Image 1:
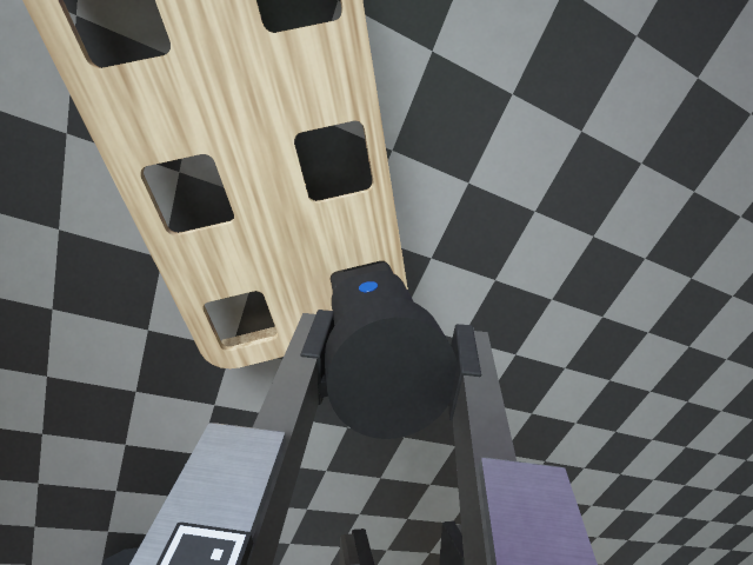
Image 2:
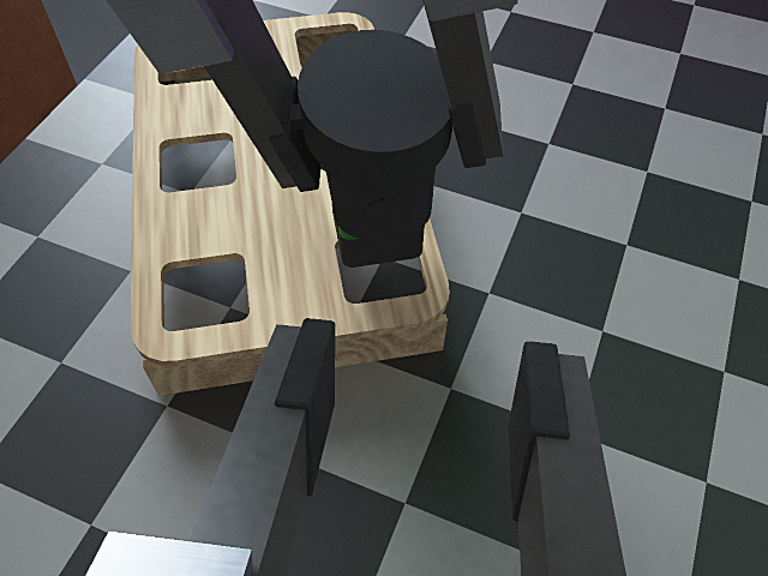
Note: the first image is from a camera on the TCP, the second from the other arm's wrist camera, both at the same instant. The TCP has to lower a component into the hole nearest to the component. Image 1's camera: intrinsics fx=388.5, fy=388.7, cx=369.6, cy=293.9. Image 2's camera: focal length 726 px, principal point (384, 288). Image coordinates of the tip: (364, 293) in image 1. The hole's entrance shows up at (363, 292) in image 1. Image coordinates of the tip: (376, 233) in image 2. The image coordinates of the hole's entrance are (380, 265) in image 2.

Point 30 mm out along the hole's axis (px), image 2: (380, 217)
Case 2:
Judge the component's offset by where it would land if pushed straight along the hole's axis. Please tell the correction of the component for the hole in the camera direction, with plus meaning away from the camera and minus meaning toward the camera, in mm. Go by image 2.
-6 mm
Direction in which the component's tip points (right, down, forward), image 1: [-0.16, -0.46, 0.87]
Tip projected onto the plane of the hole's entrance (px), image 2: (376, 253)
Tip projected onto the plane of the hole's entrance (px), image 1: (361, 282)
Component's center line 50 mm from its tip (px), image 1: (382, 347)
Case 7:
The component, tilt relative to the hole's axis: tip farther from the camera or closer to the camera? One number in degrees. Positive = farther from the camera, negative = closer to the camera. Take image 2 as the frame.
0
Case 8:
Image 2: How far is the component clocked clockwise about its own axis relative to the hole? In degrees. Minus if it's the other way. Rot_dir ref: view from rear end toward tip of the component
0
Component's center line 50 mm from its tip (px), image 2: (376, 140)
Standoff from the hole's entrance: 13 mm
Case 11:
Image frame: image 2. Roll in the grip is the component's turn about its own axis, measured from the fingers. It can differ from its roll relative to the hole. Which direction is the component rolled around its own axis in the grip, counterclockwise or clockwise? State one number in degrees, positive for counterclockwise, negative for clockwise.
+14
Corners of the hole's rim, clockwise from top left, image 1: (328, 273), (387, 258), (396, 309), (341, 323)
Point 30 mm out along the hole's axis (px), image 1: (372, 319)
